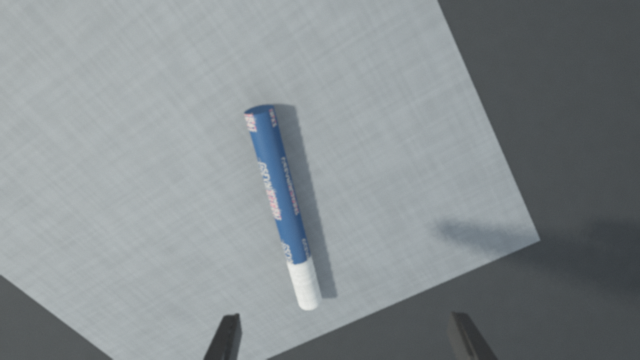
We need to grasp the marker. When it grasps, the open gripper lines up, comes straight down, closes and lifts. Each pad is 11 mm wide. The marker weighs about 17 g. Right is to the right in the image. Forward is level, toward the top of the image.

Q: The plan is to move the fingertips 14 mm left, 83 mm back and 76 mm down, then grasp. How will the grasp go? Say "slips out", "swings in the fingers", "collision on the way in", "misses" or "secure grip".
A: misses
